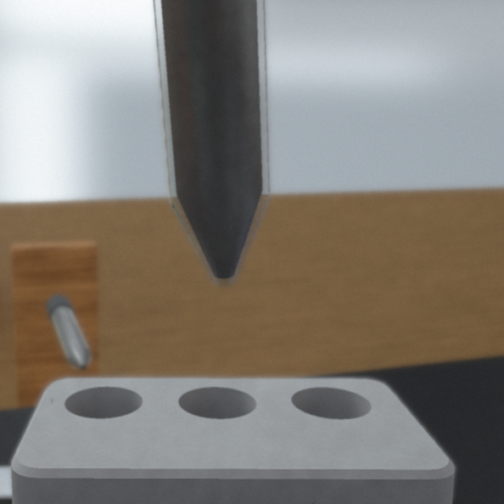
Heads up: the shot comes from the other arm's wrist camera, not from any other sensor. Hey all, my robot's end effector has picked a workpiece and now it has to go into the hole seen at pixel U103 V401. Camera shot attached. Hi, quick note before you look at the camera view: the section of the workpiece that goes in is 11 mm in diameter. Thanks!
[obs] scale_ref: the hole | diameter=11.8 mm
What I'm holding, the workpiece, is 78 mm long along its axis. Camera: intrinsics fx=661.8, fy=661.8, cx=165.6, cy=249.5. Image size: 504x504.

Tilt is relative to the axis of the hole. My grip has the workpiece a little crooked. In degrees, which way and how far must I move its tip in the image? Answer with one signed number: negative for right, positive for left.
5°
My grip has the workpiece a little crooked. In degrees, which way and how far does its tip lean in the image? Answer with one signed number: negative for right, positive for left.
-5°
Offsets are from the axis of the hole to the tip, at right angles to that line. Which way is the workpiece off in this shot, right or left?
It's off to the right.
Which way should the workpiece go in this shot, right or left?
It should go left.
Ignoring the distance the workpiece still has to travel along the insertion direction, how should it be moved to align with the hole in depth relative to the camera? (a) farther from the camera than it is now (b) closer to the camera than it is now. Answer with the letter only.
a
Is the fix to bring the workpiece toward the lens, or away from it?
Away from the lens, 21 mm.
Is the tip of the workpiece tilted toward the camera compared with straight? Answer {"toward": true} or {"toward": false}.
{"toward": false}
